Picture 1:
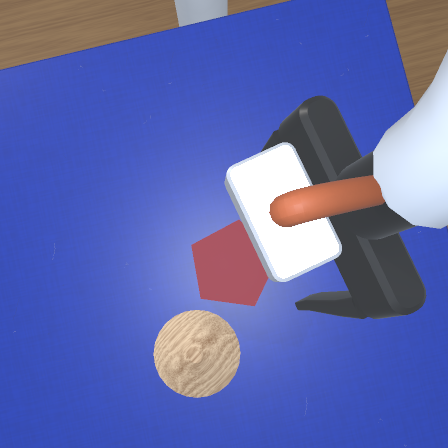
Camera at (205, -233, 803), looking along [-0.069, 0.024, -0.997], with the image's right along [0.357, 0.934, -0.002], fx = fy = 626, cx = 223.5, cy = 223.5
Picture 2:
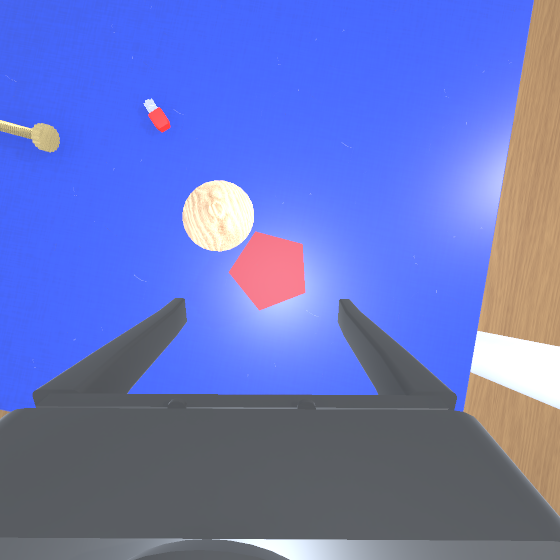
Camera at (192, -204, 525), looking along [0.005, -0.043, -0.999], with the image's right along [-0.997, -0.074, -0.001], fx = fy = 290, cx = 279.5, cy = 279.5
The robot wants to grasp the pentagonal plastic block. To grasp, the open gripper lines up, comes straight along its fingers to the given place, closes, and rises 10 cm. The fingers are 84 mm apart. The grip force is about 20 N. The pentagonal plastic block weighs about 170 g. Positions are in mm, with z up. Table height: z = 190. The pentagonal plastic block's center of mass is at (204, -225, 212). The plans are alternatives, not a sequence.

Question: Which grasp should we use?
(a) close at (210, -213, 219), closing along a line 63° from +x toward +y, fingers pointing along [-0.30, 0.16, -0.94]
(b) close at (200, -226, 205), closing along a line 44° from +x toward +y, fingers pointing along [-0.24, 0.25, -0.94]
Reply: (b)
